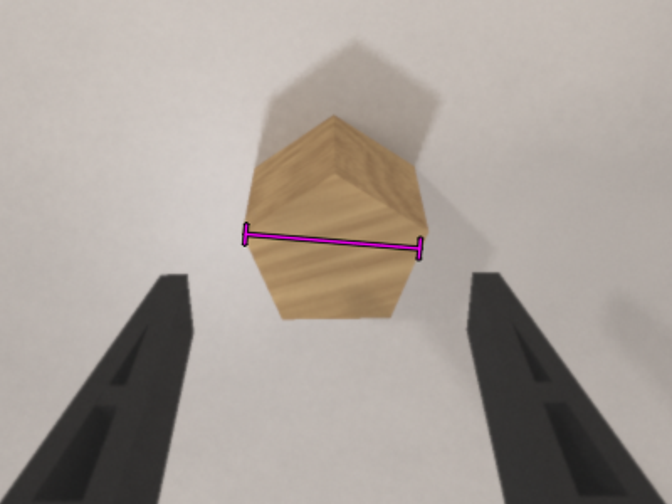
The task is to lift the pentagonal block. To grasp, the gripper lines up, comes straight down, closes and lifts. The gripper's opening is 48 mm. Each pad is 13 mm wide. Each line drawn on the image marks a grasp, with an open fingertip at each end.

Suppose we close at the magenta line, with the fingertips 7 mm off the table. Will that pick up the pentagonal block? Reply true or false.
true
